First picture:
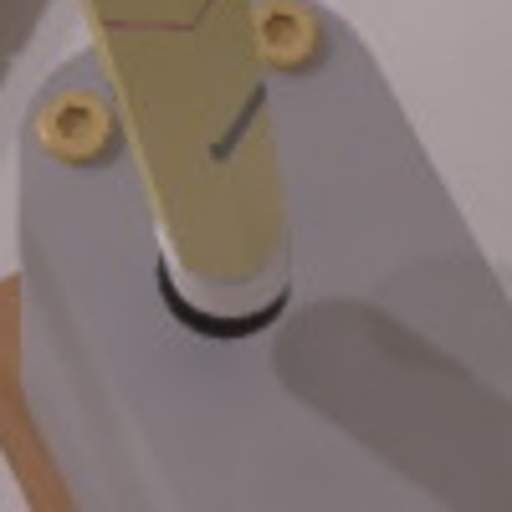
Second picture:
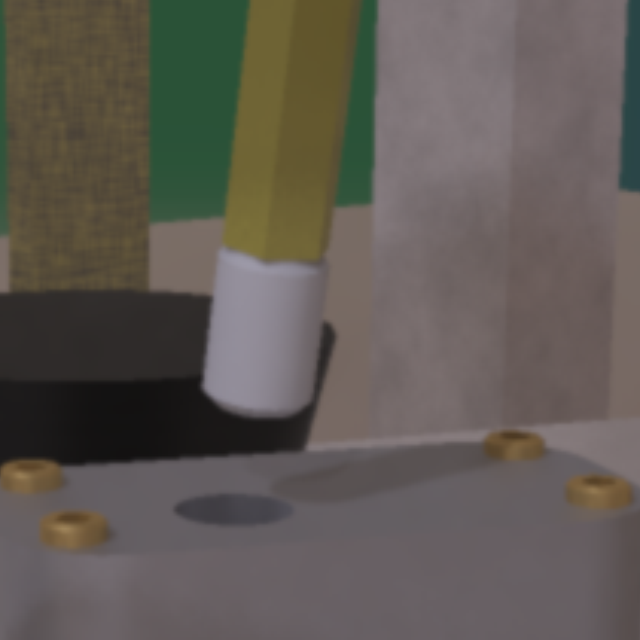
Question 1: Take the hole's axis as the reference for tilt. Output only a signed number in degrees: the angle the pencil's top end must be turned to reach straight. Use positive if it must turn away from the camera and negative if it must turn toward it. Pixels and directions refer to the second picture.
7
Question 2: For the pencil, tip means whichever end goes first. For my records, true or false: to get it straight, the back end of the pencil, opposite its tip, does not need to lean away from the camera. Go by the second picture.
False
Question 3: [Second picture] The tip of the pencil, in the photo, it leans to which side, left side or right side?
left
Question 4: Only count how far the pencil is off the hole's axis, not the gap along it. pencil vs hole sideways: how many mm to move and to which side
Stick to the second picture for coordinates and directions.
1.7 mm, left
